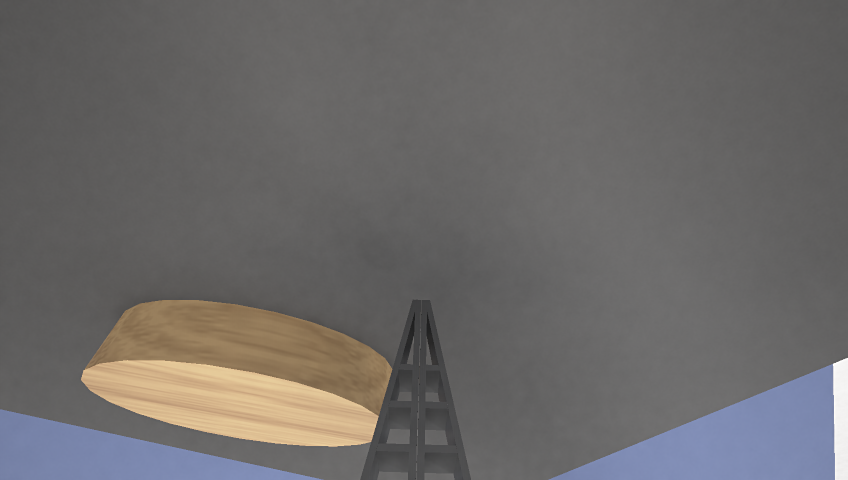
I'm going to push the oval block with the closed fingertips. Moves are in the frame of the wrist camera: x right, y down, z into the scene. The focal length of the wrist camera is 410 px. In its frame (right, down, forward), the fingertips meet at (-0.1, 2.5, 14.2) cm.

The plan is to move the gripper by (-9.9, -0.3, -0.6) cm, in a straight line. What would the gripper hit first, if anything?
Nothing

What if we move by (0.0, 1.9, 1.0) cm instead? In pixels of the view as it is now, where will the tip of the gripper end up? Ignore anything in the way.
(421, 358)
